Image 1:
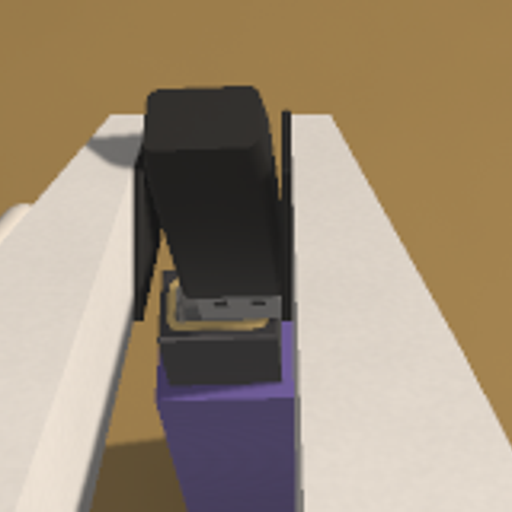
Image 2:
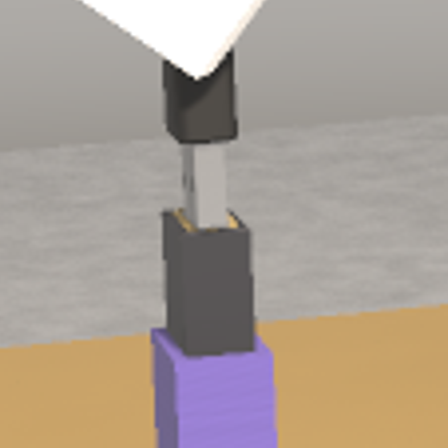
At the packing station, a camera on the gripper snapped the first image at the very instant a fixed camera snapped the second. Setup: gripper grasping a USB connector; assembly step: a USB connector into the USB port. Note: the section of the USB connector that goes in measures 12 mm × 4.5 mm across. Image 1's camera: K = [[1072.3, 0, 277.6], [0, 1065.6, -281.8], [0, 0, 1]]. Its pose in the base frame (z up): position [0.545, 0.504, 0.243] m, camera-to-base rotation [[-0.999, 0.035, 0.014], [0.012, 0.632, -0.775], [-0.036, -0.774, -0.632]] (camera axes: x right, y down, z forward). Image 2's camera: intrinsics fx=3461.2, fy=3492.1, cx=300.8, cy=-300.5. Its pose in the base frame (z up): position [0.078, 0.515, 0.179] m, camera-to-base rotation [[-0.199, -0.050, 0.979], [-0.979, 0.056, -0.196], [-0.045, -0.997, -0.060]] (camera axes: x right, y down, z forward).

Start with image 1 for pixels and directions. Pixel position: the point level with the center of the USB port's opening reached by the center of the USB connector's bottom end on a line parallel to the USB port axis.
(243, 304)
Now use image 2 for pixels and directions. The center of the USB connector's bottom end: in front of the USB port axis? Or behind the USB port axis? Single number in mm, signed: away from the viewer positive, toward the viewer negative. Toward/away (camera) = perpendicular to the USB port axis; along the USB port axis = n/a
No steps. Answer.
-3.7
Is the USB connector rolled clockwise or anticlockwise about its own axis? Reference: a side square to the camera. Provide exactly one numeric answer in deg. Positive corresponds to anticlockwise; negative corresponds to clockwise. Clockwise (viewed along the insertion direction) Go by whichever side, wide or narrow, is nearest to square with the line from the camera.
9
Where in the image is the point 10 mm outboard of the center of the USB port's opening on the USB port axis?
(201, 148)
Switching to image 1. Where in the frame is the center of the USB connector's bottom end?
(243, 303)
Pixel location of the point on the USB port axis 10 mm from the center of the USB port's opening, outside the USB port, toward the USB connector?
(213, 272)
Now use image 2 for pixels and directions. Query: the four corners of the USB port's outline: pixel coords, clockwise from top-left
(179, 211), (215, 208), (231, 226), (194, 229)
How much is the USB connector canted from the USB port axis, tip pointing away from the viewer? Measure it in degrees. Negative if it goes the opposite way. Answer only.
-2
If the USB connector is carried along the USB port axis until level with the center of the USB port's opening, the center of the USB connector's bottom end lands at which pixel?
(206, 224)
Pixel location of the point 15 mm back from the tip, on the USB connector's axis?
(200, 114)
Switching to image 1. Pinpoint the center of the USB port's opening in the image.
(218, 302)
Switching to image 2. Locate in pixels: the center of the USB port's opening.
(205, 218)
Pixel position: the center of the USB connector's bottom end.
(206, 221)
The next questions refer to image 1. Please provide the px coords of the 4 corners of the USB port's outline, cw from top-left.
(176, 285), (261, 283), (261, 320), (174, 322)
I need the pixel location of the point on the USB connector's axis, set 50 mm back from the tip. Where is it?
(203, 124)
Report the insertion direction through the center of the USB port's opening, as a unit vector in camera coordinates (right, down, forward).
[0.04, 0.77, 0.63]
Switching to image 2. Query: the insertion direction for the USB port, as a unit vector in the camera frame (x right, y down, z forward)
[0.04, 1.00, 0.06]
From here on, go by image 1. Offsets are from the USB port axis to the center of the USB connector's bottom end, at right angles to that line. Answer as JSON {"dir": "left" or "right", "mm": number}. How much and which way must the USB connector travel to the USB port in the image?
{"dir": "left", "mm": 3.5}
